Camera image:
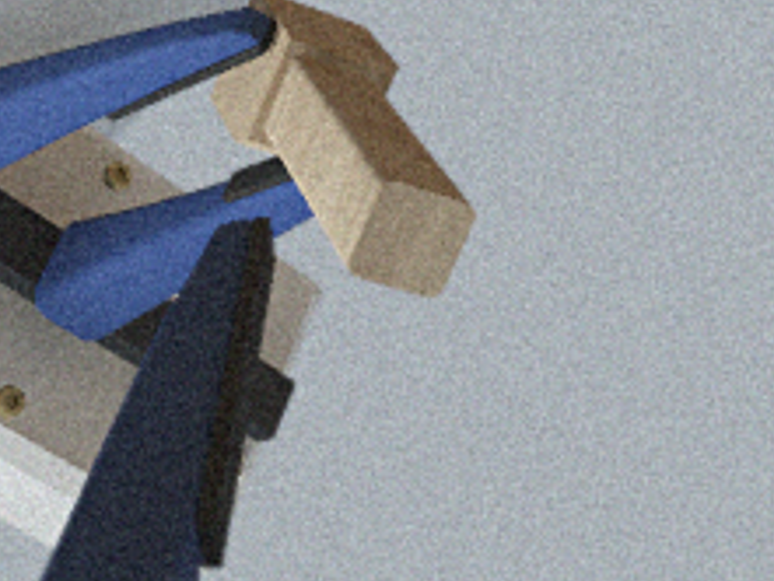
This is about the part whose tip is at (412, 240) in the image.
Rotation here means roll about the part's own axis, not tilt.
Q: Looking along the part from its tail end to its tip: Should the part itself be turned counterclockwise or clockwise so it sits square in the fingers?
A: Counterclockwise
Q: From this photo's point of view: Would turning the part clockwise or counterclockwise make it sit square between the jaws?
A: Clockwise
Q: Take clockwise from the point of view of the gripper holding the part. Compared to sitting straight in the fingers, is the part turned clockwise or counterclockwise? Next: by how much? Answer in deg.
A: 18° clockwise
